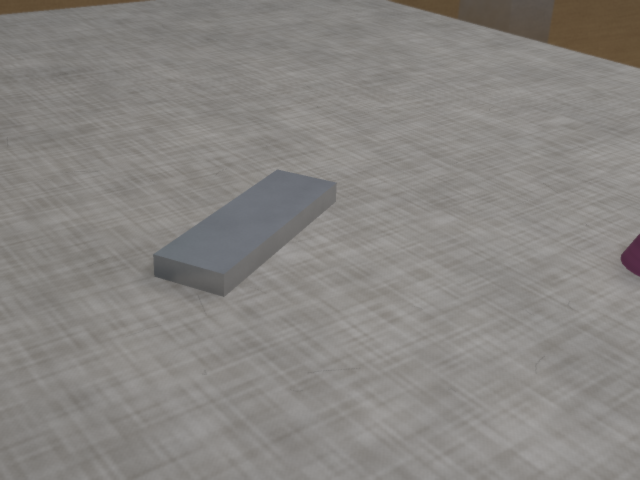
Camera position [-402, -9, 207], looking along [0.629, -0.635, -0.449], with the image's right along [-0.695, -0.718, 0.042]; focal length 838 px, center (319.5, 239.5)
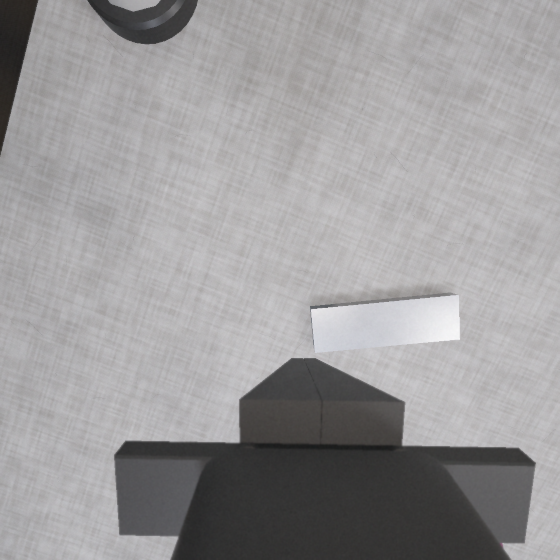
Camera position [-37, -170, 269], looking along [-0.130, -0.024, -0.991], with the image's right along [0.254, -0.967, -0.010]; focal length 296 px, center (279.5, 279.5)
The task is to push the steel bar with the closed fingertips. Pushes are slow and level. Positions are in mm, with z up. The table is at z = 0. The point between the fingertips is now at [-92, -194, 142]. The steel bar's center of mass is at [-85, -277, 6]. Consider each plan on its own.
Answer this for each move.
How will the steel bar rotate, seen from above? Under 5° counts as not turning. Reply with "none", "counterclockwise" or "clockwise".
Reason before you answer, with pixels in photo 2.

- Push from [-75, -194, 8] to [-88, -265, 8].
Center of mass: [383, 322]
Path: [298, 289] to [369, 323]
Looking along the push, its line passes 6 mm right of the center of mass.
Pushing on the right turns it counterclockwise.
Answer: counterclockwise

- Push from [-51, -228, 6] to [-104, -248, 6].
Center of mass: [383, 322]
Path: [342, 272] to [346, 334]
Looking along the push, its line passes 34 mm right of the center of mass.
Pushing on the right turns it counterclockwise.
Answer: counterclockwise

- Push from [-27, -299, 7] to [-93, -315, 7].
Center of mass: [383, 322]
Path: [427, 266] to [420, 341]
Looking along the push, its line passes 35 mm left of the center of mass.
Pushing on the left turns it clockwise.
Answer: clockwise
